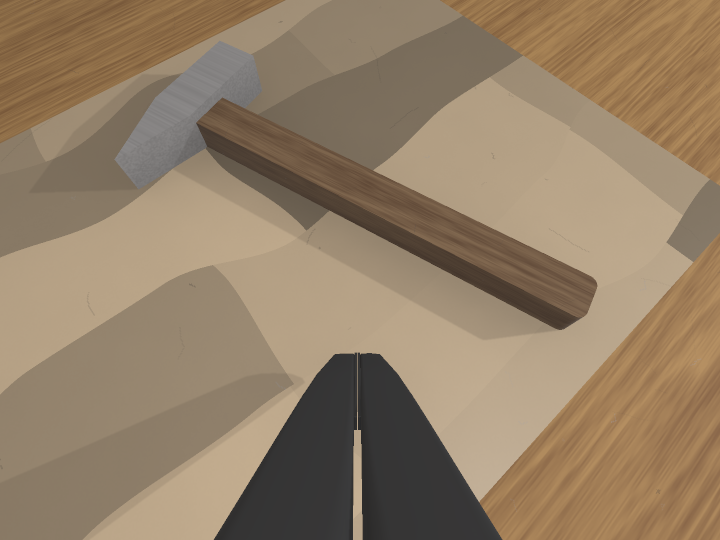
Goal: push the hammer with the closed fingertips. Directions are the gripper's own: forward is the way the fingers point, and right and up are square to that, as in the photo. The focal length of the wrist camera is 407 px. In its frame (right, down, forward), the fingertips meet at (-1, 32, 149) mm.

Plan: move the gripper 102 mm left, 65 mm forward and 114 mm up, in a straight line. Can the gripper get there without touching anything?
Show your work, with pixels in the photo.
Path of the gripper's tip: (357, 357) to (121, 49)
Height above the table: 14 mm to 42 mm
Nothing is in the way.
Answer: Yes.

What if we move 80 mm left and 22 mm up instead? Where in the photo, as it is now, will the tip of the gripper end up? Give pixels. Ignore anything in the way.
(126, 303)

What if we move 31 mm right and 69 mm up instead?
(455, 164)
